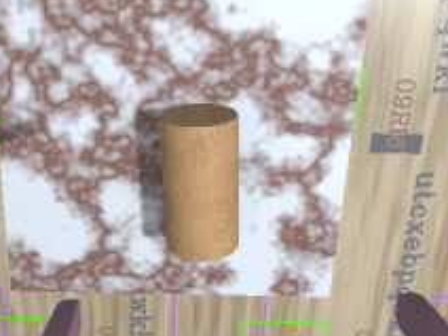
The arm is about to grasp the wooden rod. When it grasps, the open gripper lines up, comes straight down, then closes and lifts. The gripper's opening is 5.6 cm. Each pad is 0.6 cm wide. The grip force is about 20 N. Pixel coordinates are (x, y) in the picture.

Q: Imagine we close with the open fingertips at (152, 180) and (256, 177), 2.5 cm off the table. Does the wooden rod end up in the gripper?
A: Yes
